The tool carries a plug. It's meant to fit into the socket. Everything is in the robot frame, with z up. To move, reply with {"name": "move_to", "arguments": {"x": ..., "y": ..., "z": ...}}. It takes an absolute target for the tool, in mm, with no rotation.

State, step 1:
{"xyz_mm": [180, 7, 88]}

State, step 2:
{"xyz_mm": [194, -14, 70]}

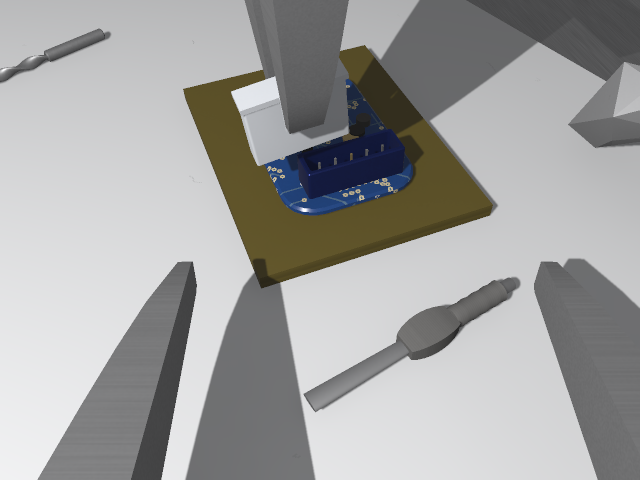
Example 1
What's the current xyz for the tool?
[194, -14, 70]
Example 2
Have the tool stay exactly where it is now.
{"name": "move_to", "arguments": {"x": 194, "y": -14, "z": 70}}
